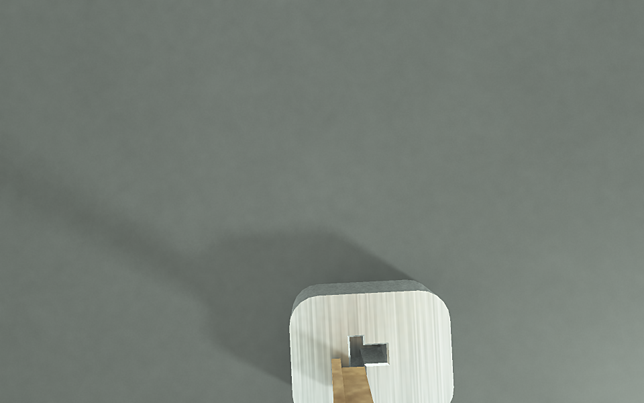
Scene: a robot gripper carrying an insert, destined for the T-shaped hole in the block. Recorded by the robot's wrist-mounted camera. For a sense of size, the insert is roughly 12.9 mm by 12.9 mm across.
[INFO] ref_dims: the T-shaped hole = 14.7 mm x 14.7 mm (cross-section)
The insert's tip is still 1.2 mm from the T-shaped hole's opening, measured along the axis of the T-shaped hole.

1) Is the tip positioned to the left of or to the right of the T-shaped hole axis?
Left
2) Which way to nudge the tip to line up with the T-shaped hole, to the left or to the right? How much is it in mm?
Right, 10 mm
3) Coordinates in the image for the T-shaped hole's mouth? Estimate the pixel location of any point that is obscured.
(368, 355)
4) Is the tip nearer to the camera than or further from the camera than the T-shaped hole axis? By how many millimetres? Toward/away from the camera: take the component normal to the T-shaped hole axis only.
Further, 5 mm
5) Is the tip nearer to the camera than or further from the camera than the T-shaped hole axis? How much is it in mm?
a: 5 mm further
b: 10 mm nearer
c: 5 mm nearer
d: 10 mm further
a
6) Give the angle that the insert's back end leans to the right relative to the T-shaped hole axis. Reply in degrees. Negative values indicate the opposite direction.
-1
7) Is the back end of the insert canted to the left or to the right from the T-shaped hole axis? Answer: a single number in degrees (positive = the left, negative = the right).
1
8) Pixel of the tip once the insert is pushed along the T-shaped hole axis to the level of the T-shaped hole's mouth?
(348, 372)
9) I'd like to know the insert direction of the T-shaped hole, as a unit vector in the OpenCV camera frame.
[-0.01, 0.01, 1.00]
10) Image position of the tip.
(348, 374)
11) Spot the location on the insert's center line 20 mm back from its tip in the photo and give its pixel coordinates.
(352, 398)
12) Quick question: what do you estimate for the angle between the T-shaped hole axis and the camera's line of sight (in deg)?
22 degrees
